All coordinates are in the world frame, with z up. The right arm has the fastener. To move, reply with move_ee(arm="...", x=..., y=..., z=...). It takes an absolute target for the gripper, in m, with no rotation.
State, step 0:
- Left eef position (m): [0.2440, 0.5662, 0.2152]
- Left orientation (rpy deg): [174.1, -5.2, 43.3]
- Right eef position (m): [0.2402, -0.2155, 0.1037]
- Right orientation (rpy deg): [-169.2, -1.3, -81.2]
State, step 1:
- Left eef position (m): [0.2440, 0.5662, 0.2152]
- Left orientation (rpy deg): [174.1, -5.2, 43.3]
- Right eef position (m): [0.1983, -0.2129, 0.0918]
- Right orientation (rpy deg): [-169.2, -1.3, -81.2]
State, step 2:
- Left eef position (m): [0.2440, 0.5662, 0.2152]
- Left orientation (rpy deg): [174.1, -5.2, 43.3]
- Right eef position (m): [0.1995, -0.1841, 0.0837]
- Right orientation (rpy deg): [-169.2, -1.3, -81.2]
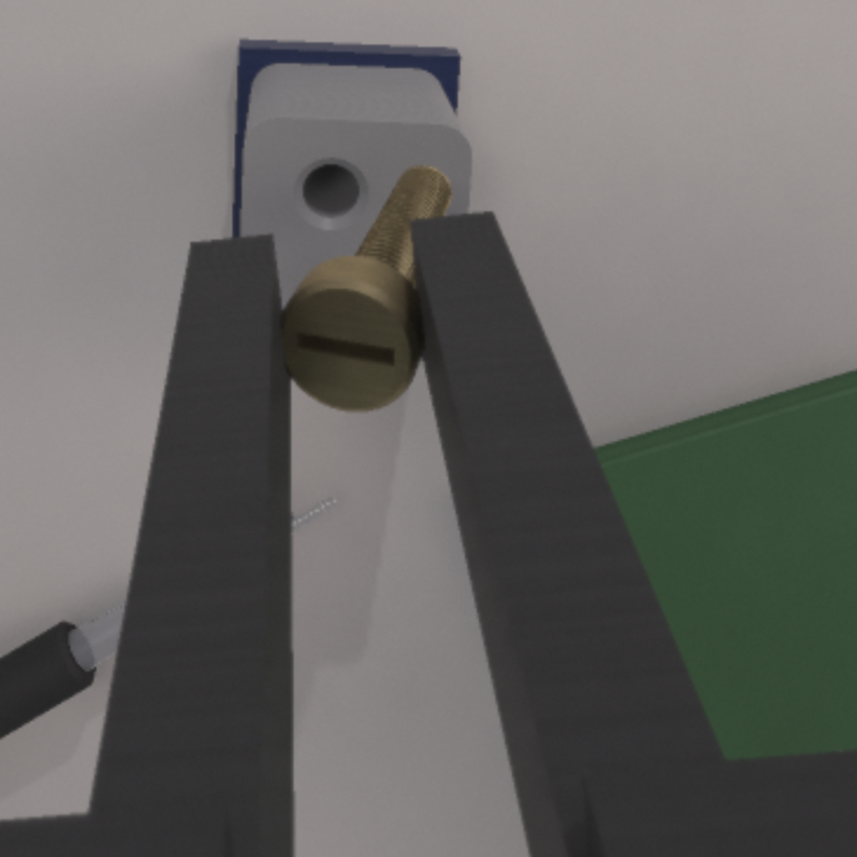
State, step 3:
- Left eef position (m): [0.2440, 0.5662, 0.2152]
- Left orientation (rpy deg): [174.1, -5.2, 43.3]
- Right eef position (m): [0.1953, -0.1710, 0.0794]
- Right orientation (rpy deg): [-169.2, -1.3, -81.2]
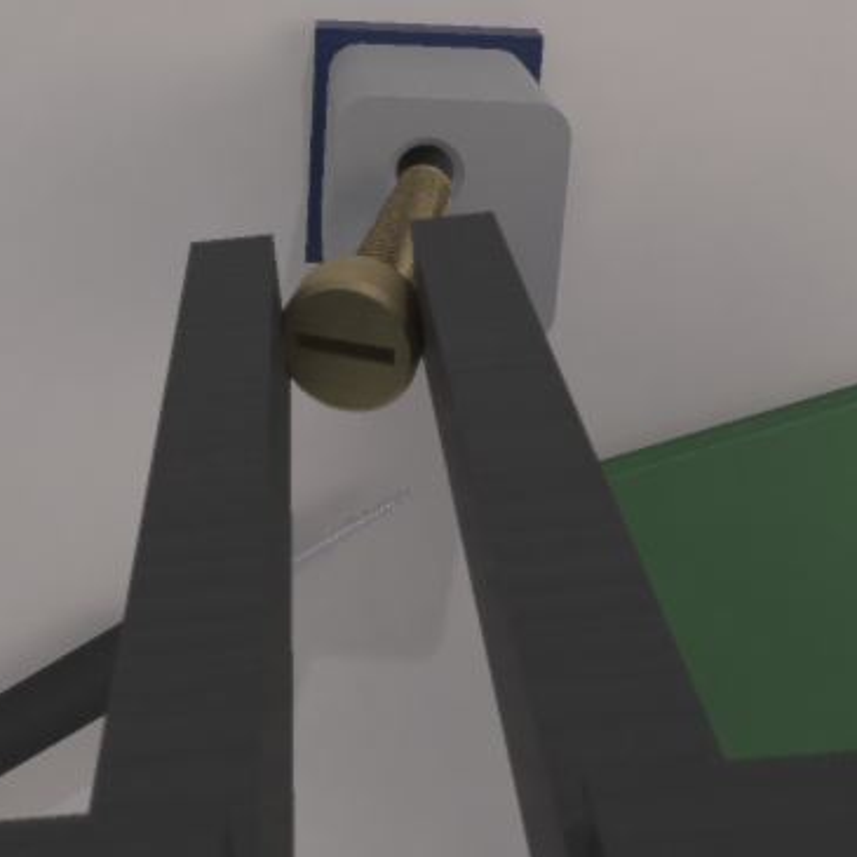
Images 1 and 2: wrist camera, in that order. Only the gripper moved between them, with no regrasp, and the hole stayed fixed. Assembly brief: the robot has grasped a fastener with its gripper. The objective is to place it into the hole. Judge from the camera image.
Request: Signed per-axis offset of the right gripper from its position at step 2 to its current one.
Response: [-0.0042, 0.0131, -0.0043]
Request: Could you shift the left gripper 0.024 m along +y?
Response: move_ee(arm="left", x=0.2440, y=0.5902, z=0.2152)
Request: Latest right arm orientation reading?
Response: [-169.2, -1.3, -81.2]
